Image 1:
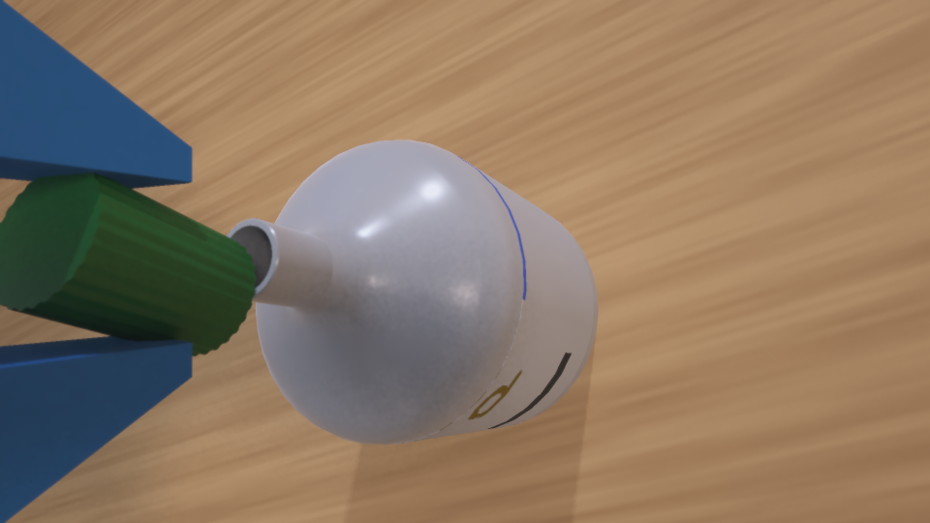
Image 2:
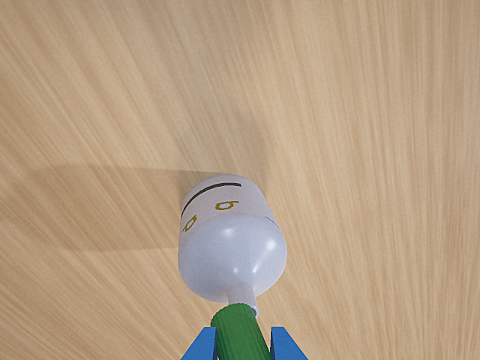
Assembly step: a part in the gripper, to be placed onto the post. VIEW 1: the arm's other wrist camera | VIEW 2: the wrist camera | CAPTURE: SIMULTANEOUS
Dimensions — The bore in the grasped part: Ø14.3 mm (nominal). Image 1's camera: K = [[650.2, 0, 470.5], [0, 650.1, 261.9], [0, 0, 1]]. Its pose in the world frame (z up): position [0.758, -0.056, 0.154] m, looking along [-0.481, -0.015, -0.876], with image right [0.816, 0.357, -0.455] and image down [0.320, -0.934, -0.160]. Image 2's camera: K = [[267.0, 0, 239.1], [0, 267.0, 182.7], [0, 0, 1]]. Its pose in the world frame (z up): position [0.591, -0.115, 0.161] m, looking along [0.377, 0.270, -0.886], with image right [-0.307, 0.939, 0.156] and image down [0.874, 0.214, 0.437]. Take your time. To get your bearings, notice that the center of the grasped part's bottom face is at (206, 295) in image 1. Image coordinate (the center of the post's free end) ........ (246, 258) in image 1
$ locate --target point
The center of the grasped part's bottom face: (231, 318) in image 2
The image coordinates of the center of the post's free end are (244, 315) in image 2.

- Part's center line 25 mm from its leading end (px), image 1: (44, 234)
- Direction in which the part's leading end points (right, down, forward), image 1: [0.39, 0.32, 0.86]
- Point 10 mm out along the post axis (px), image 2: (249, 337)
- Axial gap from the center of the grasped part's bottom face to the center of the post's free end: 3.2 mm
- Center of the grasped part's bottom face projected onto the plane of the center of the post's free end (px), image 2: (230, 311)
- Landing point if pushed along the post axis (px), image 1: (224, 298)
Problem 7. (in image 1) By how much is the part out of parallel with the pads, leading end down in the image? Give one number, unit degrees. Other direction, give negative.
+19
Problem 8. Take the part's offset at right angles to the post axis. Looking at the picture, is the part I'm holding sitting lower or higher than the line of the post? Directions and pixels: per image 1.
lower
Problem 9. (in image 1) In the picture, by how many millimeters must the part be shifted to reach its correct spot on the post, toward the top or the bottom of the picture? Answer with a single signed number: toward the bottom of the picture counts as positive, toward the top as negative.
-6.4 mm
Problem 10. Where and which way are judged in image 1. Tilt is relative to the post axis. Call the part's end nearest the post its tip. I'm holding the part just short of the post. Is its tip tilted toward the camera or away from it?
Away from the camera.
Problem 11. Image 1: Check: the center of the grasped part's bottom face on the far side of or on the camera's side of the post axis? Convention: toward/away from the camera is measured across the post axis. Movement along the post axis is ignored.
Far side
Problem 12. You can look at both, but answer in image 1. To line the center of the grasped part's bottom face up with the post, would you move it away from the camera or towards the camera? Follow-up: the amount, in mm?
Towards, 2.9 mm
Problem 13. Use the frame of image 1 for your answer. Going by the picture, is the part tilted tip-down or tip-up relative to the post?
tip-down
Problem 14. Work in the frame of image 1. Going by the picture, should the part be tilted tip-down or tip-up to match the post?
tip-up
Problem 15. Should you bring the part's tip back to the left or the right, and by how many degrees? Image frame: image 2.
The right, 9°
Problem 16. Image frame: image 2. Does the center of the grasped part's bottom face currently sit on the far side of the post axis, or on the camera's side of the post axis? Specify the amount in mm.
Camera's side, 4.2 mm
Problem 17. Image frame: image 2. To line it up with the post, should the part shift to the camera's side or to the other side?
the other side
